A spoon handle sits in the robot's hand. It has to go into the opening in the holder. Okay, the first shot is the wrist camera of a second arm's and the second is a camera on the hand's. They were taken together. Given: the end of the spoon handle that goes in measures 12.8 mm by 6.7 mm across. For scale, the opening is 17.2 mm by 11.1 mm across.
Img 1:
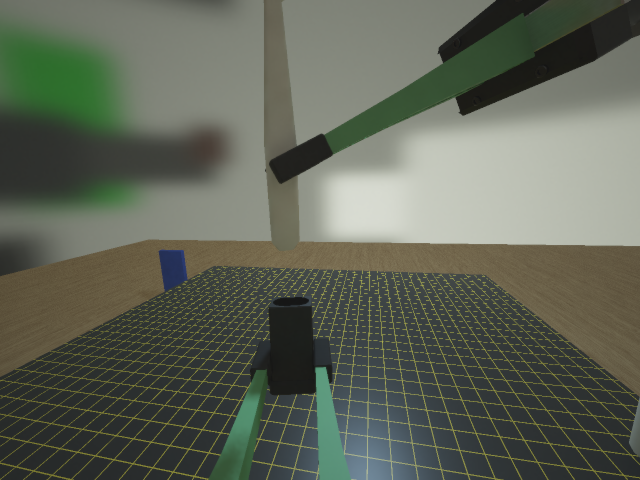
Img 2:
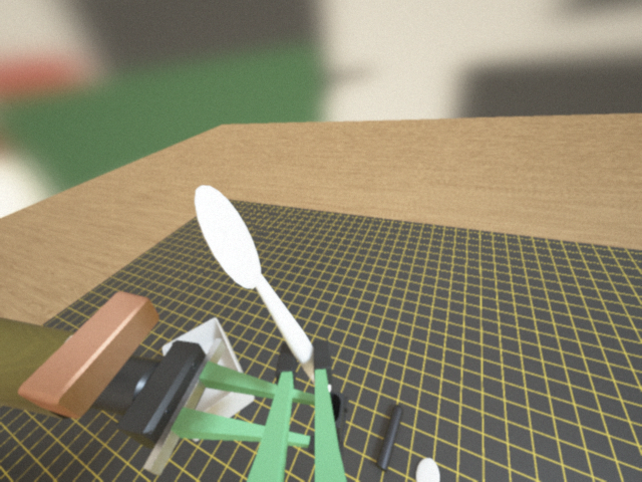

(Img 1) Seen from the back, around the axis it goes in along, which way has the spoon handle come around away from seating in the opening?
Counterclockwise
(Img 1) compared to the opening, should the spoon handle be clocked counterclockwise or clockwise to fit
clockwise
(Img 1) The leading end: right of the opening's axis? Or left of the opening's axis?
Left
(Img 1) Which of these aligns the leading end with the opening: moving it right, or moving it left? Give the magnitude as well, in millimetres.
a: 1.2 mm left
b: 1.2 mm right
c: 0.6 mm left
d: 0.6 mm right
b
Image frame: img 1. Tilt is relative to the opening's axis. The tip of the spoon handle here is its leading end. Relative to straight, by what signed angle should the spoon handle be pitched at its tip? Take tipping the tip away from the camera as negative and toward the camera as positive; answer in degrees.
+16°
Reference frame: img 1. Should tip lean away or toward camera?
toward
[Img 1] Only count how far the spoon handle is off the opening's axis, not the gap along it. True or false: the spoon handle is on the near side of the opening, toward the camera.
True
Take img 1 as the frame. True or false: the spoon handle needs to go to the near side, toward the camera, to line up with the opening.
False
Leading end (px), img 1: (286, 248)
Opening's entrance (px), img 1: (291, 301)
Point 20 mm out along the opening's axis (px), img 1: (289, 260)
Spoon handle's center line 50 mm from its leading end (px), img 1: (279, 130)
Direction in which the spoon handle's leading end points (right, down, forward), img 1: [0.00, 0.92, 0.39]
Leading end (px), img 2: (326, 386)
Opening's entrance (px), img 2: (331, 407)
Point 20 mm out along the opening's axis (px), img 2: (330, 393)
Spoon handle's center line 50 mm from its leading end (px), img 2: (294, 336)
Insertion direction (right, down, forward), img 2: [0.06, 0.79, 0.61]
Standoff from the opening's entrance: 25.9 mm
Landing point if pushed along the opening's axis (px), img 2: (328, 405)
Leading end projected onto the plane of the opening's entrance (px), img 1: (288, 303)
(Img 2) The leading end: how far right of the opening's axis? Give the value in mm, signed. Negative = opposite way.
-1.7
